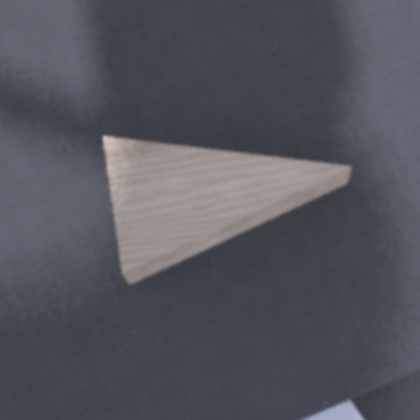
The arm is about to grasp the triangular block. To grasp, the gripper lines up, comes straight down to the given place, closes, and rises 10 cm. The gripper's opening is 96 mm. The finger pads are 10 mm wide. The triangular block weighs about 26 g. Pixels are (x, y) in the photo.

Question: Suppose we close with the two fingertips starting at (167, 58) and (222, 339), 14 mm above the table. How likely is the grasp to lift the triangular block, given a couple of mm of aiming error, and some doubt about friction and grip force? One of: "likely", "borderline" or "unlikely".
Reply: likely
